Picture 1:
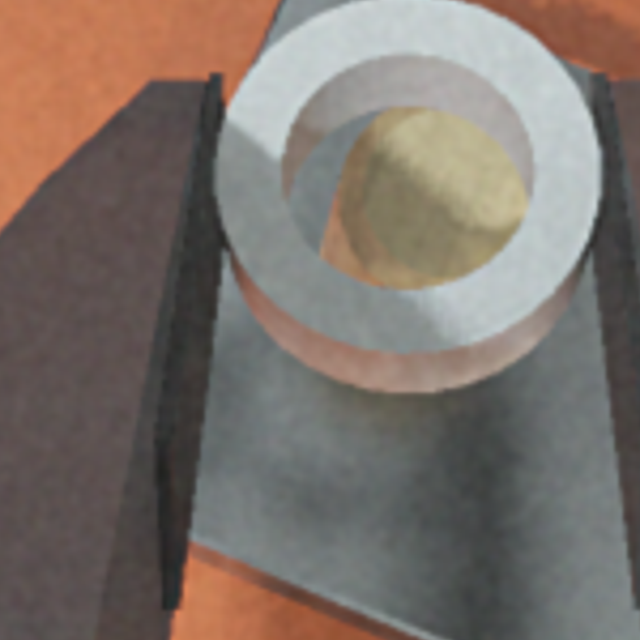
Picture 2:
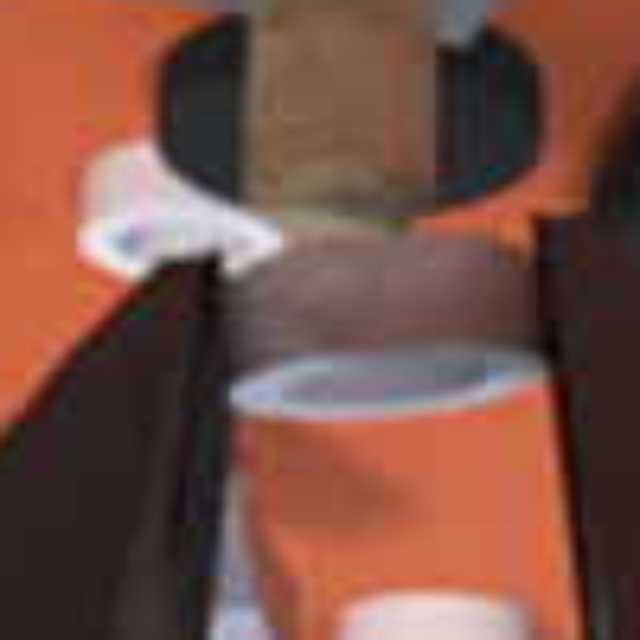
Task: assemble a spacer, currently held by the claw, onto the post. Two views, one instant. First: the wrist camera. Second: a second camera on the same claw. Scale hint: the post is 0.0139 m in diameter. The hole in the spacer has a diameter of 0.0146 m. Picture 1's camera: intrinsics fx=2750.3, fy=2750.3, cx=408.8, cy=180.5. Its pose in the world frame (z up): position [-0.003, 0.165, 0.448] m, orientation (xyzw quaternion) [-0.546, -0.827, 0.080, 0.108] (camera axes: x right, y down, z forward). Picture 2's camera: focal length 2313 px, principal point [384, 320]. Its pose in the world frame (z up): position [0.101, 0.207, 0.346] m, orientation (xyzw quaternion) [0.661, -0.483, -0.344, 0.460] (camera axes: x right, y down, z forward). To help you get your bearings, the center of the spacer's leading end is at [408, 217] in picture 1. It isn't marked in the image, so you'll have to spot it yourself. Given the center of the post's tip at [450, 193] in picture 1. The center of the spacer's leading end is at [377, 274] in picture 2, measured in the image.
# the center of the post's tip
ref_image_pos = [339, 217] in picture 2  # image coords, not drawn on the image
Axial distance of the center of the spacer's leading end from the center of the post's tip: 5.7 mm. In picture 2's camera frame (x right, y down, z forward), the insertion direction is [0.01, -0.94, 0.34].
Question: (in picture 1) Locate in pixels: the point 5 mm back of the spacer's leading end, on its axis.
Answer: [407, 188]

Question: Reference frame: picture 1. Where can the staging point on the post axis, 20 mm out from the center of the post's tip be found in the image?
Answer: [488, 104]

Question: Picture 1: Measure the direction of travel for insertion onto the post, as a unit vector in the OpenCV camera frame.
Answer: [-0.09, 0.25, 0.96]

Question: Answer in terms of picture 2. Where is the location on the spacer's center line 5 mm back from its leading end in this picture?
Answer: [384, 343]

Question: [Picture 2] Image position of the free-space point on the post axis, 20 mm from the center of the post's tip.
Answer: [334, 482]

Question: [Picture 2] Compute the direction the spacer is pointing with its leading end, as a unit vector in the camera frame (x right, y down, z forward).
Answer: [-0.09, -0.97, 0.24]

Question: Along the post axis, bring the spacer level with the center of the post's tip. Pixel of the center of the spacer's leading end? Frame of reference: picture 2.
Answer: [378, 199]

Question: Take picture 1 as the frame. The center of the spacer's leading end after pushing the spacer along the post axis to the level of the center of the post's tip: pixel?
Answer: [399, 239]

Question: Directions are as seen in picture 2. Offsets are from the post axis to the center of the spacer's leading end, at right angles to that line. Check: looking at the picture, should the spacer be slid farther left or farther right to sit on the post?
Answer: Farther left

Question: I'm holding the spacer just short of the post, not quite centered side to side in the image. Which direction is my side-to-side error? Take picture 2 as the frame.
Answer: Rightward.

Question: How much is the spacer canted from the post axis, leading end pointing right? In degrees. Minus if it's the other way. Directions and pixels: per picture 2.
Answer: -5.9

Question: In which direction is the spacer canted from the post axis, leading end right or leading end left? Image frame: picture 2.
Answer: Left

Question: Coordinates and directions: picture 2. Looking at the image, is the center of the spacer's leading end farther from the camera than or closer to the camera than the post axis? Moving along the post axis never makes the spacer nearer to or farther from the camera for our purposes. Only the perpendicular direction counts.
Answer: Closer

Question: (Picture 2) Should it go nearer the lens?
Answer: No

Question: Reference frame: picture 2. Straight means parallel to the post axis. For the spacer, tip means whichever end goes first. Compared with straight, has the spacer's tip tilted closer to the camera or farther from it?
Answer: Closer to the camera.

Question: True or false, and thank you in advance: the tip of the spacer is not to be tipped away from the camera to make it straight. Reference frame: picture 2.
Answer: False
